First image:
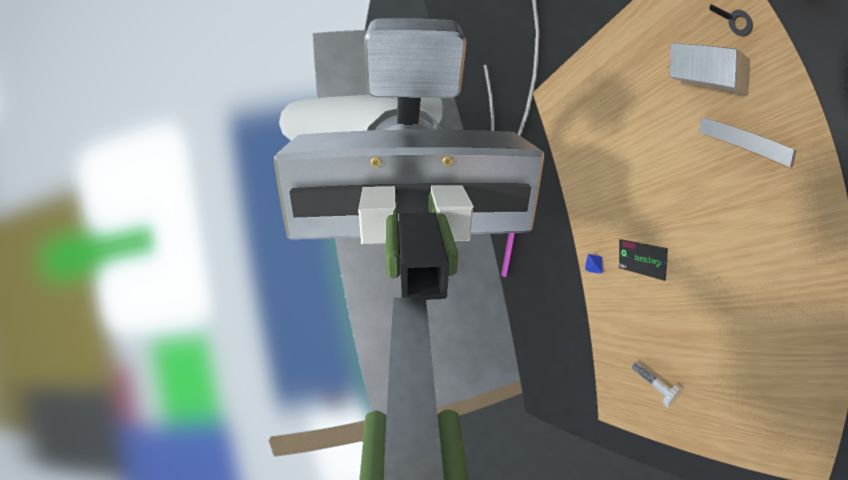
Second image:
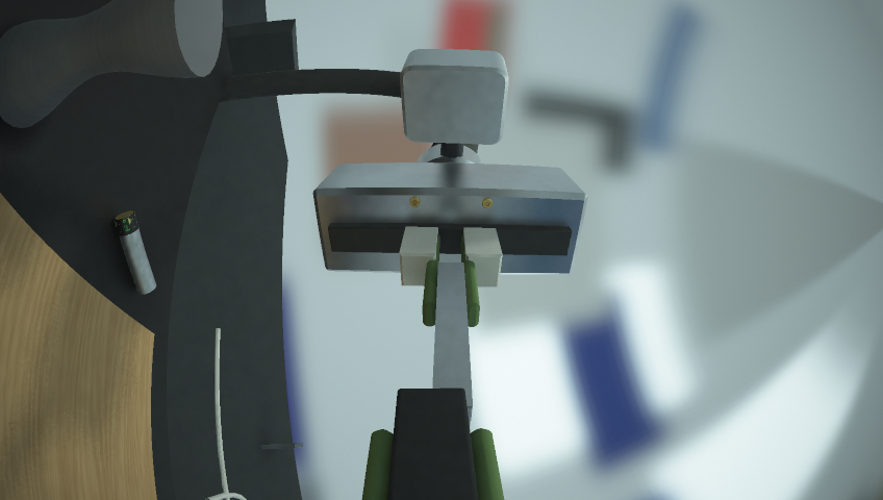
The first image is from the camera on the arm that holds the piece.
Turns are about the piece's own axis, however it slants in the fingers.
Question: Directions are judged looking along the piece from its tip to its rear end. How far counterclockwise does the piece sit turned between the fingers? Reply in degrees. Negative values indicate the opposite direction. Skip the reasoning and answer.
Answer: 0
